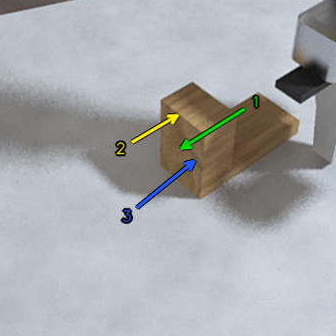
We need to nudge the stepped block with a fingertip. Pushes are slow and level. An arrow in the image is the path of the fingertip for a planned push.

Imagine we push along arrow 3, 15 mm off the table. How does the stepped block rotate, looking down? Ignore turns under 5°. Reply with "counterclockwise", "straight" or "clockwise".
straight
